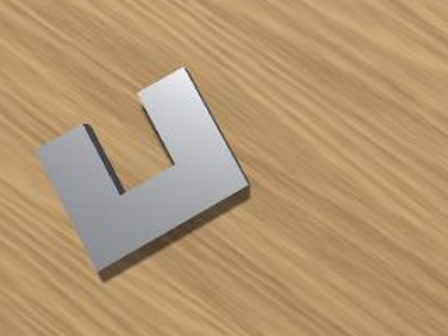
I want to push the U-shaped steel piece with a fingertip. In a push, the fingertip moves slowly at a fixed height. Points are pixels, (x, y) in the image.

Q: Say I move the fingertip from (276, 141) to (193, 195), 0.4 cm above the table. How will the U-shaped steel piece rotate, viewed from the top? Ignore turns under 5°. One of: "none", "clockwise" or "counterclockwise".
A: clockwise
